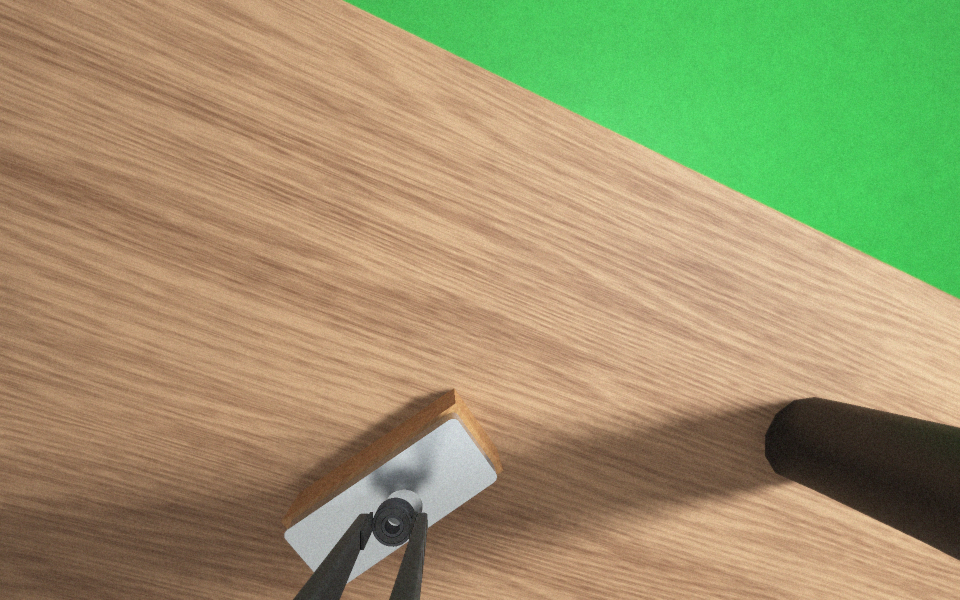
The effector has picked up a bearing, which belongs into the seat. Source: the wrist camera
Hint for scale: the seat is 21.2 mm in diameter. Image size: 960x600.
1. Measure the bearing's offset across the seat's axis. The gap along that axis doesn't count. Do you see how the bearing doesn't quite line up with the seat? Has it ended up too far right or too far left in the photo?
It's ended up too far left.
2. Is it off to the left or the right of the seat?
left
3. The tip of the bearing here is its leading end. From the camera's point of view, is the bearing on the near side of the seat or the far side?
The near side.
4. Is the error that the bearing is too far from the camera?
No
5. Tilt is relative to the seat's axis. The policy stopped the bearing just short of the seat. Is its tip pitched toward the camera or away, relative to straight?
Its tip is pitched away from the camera.
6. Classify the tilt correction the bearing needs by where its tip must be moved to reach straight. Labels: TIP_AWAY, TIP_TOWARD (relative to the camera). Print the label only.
TIP_TOWARD
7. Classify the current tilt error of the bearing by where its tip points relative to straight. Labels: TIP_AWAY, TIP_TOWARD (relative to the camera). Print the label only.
TIP_AWAY
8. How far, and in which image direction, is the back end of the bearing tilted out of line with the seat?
6° to the left
